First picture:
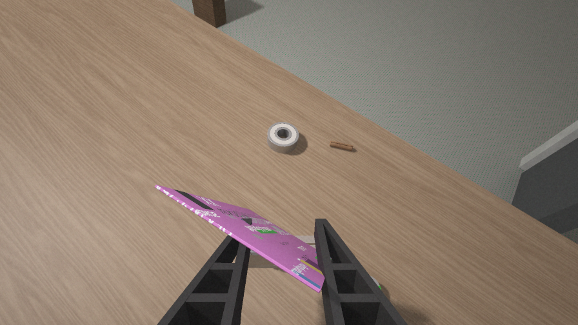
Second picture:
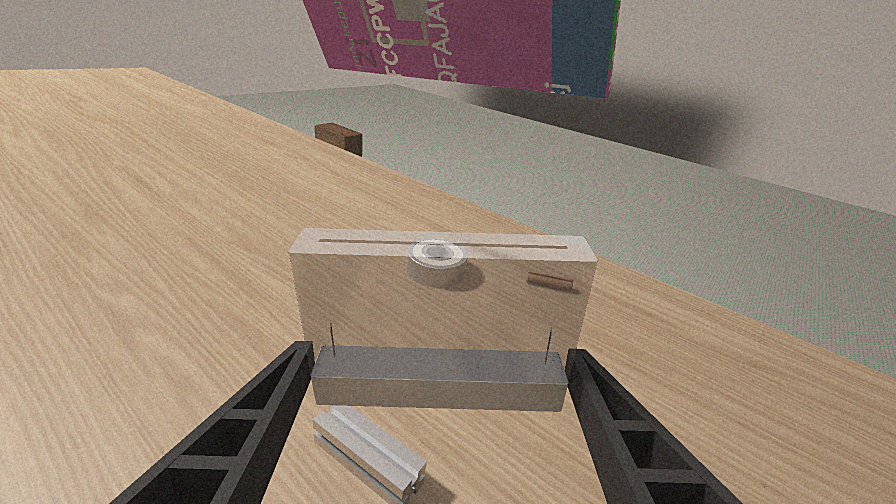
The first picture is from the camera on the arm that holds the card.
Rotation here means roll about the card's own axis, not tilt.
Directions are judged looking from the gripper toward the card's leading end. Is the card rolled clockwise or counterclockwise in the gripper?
clockwise
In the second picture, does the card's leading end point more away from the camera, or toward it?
away
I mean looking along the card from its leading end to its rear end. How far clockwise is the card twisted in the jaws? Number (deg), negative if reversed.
-29
